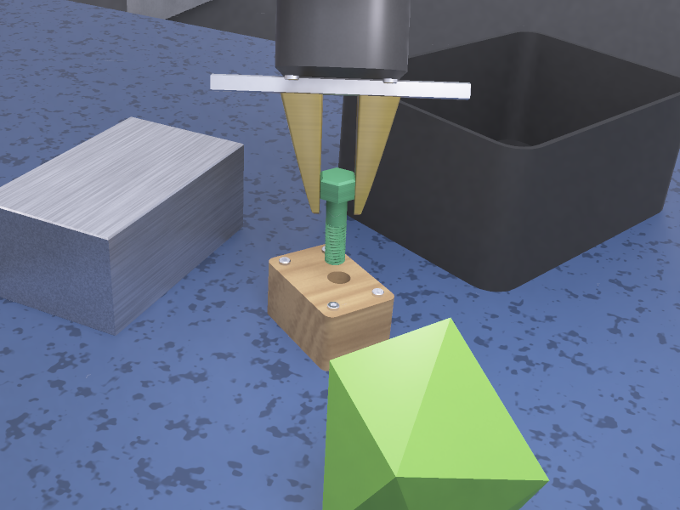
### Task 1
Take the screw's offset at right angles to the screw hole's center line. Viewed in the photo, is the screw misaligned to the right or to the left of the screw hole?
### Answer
Left

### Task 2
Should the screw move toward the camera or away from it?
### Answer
away

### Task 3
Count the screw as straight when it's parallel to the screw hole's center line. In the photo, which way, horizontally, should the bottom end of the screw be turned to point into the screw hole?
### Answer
Left

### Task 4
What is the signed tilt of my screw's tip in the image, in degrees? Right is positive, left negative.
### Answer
2°

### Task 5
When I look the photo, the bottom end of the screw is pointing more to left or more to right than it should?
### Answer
right
